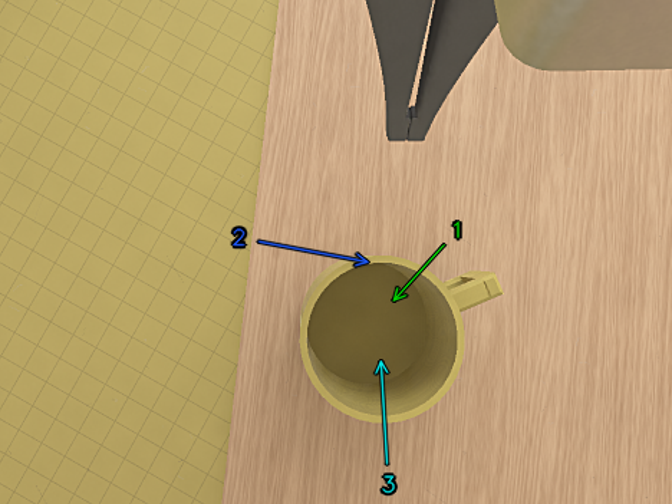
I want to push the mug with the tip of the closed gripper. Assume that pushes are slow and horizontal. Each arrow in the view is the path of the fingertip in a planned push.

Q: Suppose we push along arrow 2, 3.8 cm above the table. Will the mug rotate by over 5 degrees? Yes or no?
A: Yes
